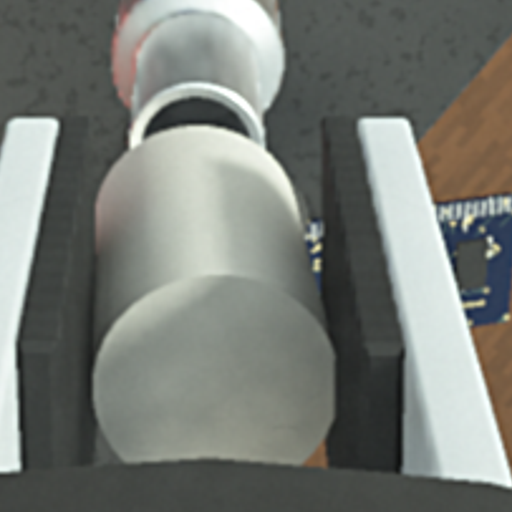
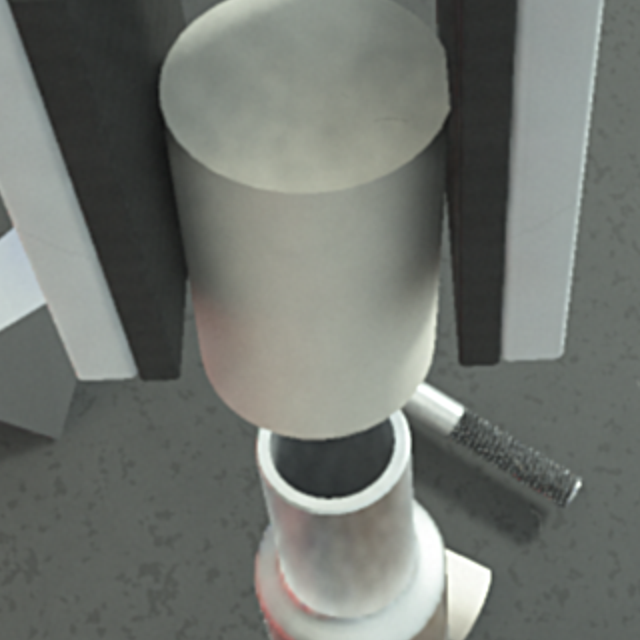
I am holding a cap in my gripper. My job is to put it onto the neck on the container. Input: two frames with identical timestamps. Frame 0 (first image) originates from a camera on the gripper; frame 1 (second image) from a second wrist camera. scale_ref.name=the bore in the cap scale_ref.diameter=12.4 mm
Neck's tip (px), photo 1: (195, 148)
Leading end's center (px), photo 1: (195, 219)
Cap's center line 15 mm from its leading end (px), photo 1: (206, 312)
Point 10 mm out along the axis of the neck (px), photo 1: (195, 197)
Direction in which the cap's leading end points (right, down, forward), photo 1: [-0.01, -0.23, 0.97]
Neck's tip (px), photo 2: (332, 441)
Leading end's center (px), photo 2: (317, 338)
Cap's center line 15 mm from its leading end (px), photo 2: (311, 198)
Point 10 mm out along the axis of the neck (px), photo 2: (321, 370)
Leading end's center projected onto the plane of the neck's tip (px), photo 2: (332, 441)
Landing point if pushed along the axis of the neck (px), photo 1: (196, 148)
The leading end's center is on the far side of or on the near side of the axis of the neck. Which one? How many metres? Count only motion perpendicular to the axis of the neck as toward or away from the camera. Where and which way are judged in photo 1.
0.0000 m
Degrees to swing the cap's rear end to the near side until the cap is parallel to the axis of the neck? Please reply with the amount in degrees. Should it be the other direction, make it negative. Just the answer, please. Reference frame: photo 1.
0.0
